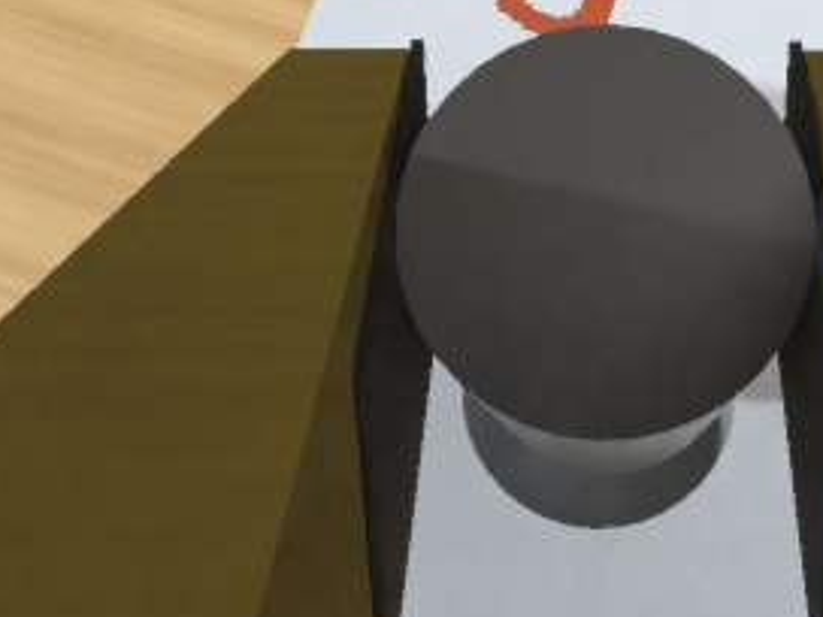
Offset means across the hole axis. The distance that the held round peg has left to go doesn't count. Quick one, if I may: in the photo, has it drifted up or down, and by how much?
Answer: Up, 1 mm
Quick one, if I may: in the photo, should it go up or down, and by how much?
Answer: Down, 1 mm
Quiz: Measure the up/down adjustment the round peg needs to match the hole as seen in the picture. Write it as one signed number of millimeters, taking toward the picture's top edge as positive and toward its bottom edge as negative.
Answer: -1 mm
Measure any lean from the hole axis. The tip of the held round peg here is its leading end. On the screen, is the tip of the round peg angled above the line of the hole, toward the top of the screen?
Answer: Yes
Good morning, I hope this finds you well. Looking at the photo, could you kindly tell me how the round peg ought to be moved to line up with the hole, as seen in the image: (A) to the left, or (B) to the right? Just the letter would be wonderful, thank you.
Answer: A
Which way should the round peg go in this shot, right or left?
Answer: It should go left.
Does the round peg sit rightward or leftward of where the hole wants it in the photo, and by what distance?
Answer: Rightward, 1 mm
